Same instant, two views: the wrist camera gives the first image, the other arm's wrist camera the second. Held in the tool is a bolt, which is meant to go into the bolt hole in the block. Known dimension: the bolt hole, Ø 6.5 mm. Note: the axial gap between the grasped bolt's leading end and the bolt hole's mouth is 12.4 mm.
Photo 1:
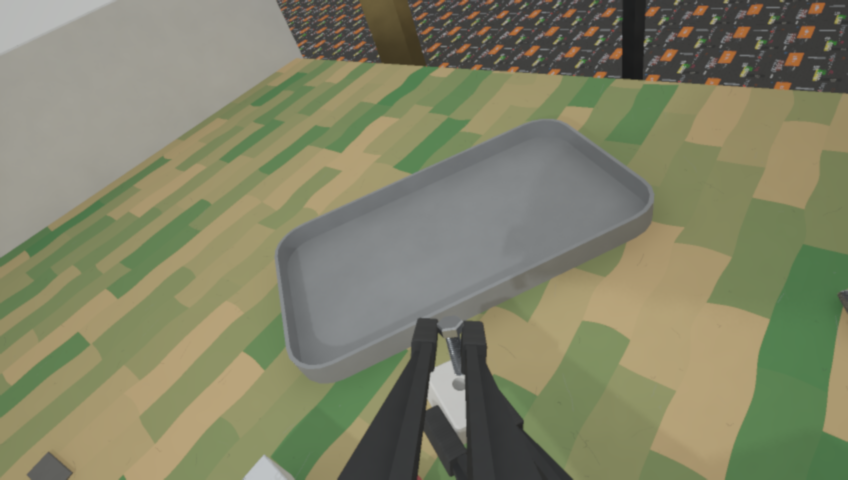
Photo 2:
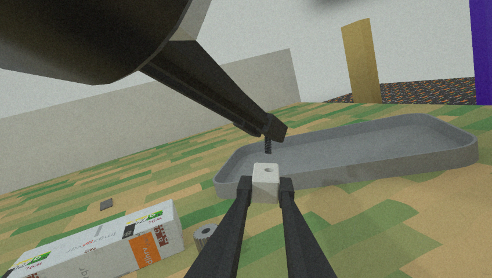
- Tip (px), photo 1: (460, 371)
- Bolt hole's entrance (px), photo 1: (459, 384)
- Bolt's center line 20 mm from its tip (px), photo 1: (451, 331)
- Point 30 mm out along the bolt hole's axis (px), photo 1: (463, 340)
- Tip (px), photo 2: (268, 154)
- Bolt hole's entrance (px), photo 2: (269, 170)
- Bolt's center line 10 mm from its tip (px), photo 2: (267, 139)
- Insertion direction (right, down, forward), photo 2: [-0.01, 0.95, 0.31]
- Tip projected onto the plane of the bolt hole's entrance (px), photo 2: (267, 171)
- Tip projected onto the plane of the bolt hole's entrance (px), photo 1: (459, 388)
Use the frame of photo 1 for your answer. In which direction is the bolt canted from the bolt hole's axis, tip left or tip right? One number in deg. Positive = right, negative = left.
14
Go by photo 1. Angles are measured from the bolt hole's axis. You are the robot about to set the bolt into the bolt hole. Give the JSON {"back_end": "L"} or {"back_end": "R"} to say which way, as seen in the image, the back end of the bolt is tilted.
{"back_end": "L"}
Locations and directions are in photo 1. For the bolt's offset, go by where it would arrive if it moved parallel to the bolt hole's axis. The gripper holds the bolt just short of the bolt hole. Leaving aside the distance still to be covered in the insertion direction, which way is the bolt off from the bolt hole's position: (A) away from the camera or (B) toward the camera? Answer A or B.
B
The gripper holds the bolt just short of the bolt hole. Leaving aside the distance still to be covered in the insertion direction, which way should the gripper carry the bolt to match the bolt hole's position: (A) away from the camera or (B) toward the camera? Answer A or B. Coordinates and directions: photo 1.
A
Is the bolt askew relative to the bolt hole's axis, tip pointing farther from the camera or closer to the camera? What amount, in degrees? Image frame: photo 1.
Closer, 16 degrees
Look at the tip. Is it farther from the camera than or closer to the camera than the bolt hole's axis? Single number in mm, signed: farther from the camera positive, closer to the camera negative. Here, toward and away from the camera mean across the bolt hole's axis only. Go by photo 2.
-1.7
